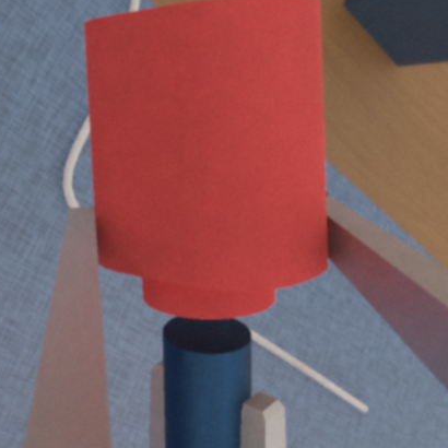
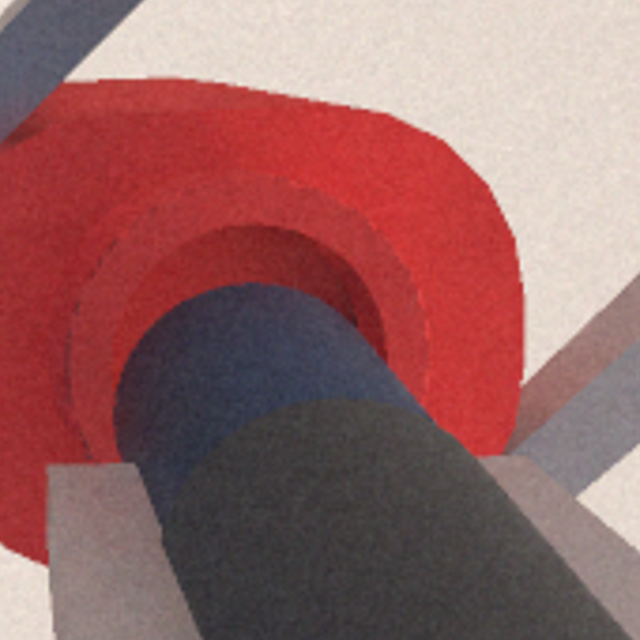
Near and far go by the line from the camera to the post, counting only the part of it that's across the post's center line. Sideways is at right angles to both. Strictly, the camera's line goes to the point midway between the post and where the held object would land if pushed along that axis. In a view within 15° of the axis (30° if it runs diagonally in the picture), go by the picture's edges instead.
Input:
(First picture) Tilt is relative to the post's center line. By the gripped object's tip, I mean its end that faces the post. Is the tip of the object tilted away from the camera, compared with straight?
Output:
No

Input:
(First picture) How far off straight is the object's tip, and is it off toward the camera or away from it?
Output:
7°, toward the camera

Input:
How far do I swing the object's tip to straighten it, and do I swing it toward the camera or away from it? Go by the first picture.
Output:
7°, away from the camera

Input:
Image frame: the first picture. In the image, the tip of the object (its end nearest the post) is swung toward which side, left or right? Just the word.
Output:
right

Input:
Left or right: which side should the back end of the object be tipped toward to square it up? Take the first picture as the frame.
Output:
Right

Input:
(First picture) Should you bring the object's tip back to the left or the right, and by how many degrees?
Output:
The left, 2°

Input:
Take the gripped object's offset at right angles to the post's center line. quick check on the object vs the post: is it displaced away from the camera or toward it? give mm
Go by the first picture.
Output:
toward the camera, 2.2 mm

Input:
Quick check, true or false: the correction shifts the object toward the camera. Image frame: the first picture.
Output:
False
